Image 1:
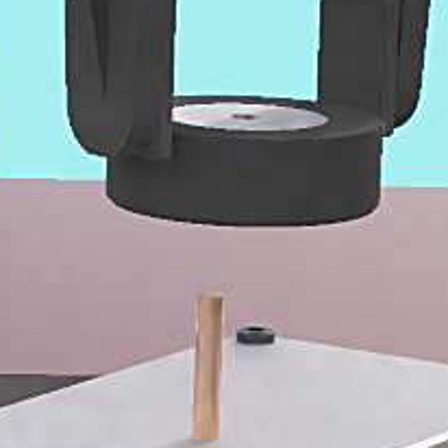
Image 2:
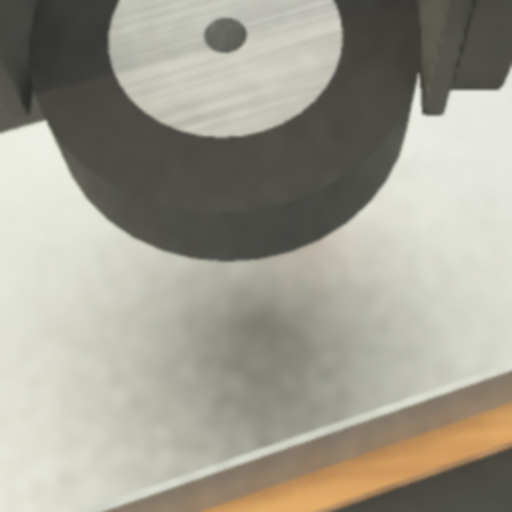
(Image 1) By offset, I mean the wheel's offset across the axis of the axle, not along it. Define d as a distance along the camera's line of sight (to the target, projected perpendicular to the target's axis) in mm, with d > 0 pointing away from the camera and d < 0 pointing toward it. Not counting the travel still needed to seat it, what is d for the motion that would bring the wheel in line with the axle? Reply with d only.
-9.6
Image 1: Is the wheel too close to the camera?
No.
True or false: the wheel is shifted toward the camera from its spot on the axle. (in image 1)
False
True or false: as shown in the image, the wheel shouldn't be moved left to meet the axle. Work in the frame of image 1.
False
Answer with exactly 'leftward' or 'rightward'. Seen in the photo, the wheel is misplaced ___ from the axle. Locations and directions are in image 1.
rightward
